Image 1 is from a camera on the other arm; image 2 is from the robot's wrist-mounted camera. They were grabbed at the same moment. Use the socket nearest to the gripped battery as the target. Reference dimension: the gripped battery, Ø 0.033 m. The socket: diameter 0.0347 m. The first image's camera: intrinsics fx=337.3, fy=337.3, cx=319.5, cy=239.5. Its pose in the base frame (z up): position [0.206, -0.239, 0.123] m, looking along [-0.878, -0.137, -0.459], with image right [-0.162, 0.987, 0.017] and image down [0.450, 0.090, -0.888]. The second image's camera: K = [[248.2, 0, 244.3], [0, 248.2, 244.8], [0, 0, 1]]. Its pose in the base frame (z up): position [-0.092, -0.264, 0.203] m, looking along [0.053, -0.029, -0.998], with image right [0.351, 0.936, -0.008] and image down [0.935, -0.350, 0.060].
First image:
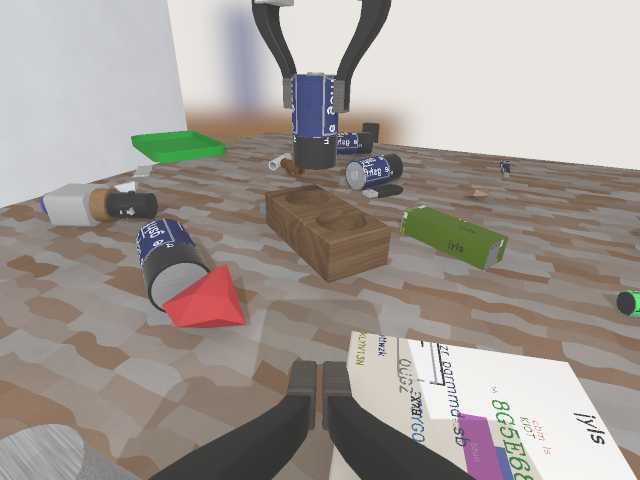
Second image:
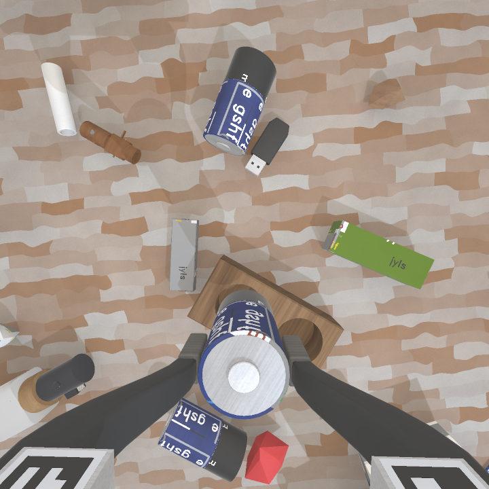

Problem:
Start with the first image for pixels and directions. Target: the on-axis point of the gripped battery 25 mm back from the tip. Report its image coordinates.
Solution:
(315, 129)

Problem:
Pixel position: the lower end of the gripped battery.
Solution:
(314, 164)

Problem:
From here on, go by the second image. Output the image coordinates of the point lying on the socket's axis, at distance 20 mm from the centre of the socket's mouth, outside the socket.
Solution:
(238, 318)

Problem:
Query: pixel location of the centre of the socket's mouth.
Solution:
(239, 308)

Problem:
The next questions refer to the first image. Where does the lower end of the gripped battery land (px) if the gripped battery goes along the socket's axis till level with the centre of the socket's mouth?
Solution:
(314, 197)

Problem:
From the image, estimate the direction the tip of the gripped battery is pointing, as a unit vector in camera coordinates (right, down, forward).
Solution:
[-0.02, 0.89, 0.46]

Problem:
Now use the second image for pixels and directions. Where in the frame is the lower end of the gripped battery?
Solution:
(245, 316)

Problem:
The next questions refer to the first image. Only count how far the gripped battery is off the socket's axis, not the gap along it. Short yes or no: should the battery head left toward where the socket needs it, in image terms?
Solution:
Yes

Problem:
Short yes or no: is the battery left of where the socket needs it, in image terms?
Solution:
No

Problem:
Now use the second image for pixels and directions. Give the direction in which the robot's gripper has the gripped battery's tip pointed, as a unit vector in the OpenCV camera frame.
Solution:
[0.01, -0.06, 1.00]

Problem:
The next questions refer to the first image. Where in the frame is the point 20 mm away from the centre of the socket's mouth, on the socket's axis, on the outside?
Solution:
(307, 173)

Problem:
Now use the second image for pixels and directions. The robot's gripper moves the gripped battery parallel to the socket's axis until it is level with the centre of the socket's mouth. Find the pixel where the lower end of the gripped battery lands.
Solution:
(245, 303)

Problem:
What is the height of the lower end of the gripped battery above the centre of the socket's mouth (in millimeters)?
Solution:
27.0 mm

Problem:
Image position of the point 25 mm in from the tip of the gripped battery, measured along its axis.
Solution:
(244, 333)

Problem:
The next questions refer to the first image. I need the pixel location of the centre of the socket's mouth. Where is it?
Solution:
(307, 198)
